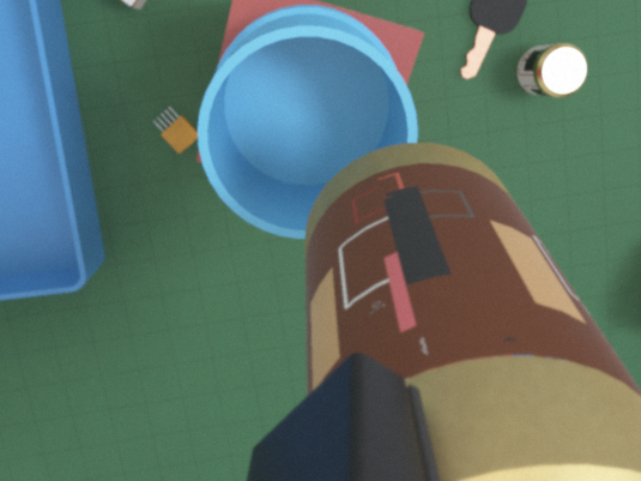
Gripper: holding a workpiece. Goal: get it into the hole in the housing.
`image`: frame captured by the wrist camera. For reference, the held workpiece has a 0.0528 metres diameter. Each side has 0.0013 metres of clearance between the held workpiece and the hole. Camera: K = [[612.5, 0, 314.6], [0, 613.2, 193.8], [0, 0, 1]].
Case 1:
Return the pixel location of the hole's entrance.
[308, 139]

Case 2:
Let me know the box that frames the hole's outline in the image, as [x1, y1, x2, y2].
[208, 37, 407, 229]

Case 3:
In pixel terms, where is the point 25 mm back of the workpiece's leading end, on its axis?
[426, 294]

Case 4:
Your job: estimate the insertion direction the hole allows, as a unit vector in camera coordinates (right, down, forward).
[-0.02, -0.35, 0.94]

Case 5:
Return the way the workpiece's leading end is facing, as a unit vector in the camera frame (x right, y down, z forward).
[-0.02, -0.46, 0.89]

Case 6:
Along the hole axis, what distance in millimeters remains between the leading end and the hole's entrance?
22.2 mm

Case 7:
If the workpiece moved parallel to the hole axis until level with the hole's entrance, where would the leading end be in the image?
[395, 203]

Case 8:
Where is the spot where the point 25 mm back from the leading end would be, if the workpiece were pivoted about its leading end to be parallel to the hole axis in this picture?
[427, 283]

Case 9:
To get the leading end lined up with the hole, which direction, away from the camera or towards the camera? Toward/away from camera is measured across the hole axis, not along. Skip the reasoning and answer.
Towards

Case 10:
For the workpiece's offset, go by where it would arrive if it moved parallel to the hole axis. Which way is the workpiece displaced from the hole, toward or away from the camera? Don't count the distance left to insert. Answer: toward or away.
away

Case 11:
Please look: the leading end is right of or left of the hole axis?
Right

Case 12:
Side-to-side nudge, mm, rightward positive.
-19.7 mm

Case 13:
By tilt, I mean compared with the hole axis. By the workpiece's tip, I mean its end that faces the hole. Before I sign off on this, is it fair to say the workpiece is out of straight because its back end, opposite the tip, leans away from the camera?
Yes
